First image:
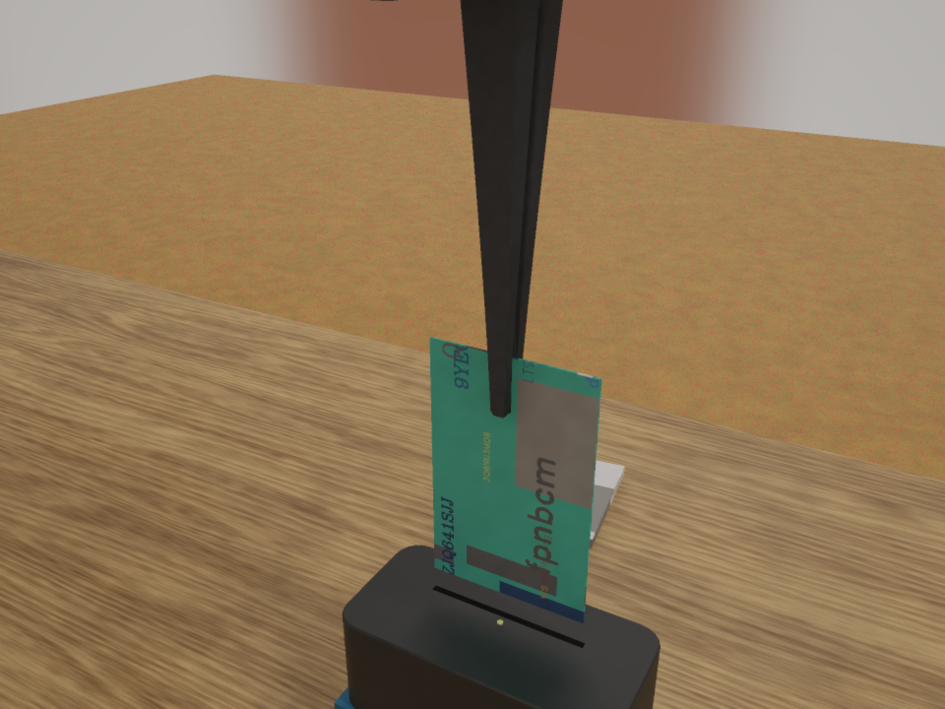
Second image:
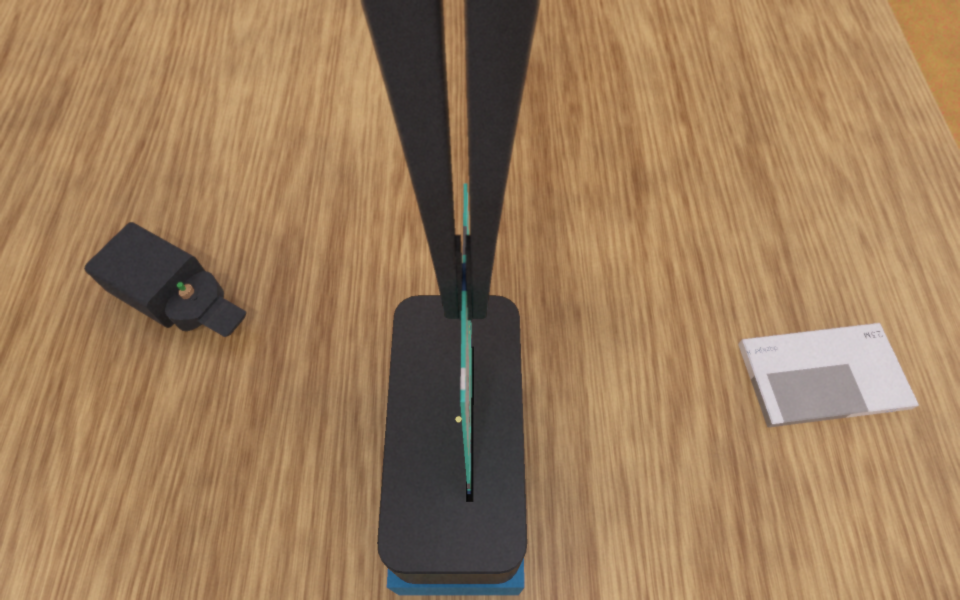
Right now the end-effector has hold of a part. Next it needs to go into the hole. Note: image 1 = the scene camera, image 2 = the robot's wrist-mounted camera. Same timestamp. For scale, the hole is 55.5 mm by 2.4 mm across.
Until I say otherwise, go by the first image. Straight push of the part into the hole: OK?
Yes. It's lined up and straight, so push it straight in.
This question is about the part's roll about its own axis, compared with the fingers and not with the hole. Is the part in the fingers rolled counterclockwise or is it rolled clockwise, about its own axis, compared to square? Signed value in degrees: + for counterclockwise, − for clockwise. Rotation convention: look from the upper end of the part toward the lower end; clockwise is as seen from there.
0
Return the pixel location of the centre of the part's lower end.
[506, 594]
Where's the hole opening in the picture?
[505, 615]
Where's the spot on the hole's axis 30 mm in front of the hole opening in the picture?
[507, 542]
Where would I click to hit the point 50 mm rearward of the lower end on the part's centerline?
[509, 464]
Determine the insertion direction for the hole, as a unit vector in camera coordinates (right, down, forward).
[0.00, 0.90, 0.44]
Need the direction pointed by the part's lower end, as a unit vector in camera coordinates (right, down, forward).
[0.00, 0.90, 0.44]
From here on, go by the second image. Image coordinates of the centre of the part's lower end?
[469, 411]
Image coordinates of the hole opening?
[470, 419]
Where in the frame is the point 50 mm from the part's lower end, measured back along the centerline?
[467, 350]
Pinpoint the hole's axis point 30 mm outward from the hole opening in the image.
[468, 388]
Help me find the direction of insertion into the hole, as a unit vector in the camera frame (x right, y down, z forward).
[0.00, 0.48, 0.88]
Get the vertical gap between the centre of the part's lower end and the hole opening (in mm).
9 mm
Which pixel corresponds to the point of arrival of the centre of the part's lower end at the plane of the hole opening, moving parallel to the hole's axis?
[470, 419]
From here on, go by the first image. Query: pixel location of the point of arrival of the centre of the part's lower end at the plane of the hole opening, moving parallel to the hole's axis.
[505, 615]
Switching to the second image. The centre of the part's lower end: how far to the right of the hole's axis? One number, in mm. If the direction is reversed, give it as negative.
0
